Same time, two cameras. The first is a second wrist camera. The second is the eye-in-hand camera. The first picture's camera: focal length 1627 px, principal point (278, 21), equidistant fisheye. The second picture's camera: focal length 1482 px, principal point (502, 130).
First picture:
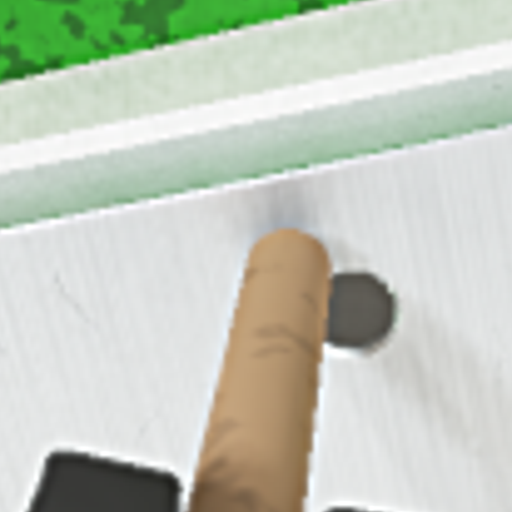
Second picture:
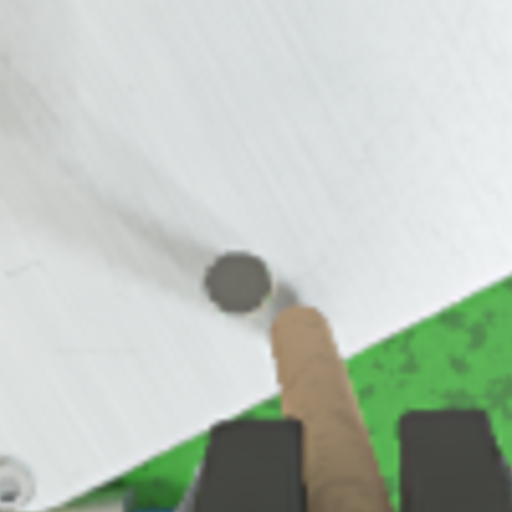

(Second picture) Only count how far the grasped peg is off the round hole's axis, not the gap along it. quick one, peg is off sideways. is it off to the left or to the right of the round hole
to the right

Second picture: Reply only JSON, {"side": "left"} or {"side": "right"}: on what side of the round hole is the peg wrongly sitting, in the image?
{"side": "right"}

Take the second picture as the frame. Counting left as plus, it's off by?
-8.0 mm

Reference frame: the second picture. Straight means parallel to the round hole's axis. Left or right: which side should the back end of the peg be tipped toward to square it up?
Left

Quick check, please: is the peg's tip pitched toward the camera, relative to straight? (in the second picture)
No

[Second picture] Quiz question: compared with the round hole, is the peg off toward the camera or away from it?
Away from it

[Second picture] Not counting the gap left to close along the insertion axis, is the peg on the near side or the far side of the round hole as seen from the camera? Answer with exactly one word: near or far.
far

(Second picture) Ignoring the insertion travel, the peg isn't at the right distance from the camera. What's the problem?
It's too far from the camera.
